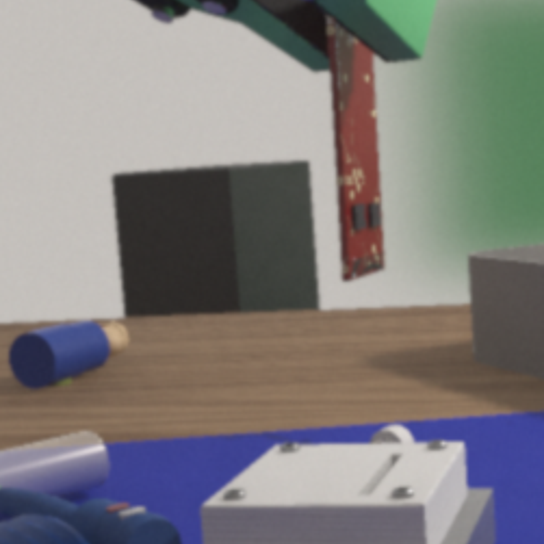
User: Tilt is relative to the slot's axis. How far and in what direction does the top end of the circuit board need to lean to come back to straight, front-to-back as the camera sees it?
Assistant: 2° toward the camera
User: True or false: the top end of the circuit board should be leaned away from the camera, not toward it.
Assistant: False
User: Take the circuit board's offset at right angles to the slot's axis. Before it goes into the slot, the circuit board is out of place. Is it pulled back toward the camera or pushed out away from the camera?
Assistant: Pulled back
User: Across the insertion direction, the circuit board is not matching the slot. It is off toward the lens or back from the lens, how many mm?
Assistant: Toward the lens, 5 mm.
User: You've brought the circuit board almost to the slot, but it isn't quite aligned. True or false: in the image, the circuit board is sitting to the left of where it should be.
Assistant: True
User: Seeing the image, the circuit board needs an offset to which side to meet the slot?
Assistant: The right
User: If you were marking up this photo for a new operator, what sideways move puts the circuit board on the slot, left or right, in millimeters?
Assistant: Right, 1 mm
